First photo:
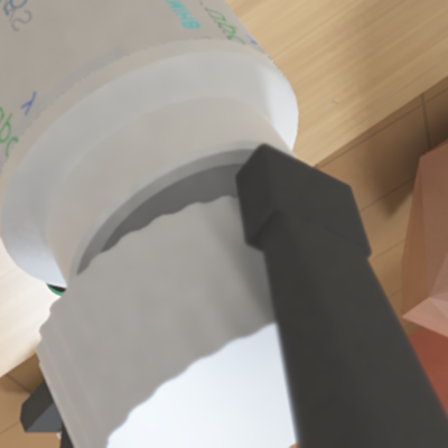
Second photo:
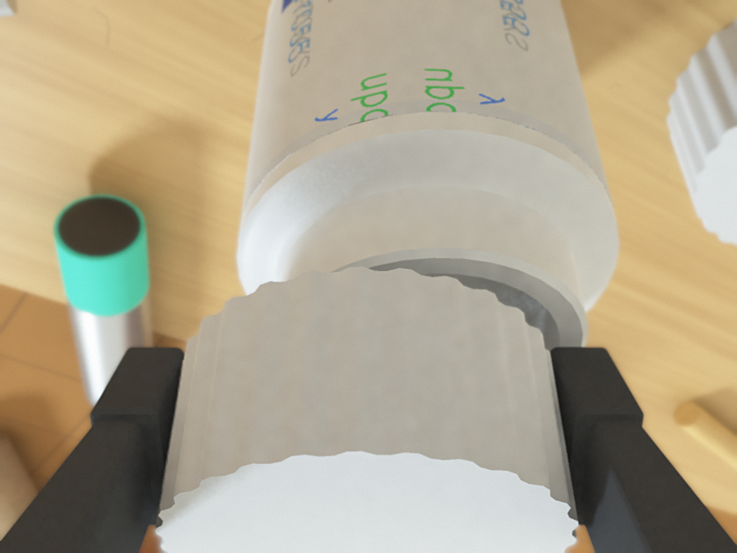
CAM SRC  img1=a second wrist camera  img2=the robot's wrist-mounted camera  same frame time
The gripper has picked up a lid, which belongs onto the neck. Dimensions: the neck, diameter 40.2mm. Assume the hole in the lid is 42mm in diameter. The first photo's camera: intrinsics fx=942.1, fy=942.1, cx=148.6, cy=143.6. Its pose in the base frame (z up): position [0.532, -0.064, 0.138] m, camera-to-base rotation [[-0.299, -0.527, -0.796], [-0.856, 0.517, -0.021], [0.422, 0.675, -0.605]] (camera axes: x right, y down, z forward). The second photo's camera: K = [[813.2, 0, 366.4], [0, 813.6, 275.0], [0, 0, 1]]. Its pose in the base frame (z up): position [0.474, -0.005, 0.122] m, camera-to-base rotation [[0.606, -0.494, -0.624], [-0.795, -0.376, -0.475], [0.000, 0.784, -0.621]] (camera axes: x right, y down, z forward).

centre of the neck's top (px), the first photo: [193, 241]
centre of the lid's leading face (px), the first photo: [176, 300]
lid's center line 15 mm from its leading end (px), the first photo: [222, 381]
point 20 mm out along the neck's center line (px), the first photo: [258, 347]
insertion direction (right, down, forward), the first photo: [-0.42, -0.67, 0.61]
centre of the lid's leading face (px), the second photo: [366, 380]
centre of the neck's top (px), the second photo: [430, 352]
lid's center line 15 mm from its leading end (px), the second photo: [366, 494]
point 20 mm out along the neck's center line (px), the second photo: [439, 500]
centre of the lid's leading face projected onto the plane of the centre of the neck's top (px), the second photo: [366, 350]
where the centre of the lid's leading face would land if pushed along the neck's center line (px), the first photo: [163, 277]
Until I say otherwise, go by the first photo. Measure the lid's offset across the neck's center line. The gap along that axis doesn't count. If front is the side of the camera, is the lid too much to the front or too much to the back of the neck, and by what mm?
Too much to the back, 4.7 mm.
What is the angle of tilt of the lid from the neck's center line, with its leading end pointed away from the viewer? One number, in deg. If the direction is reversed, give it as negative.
0
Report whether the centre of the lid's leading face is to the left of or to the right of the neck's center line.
left
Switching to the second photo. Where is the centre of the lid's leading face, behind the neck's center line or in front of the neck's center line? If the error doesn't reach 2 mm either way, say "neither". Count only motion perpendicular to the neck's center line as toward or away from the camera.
neither
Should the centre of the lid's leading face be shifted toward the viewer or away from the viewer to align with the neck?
away
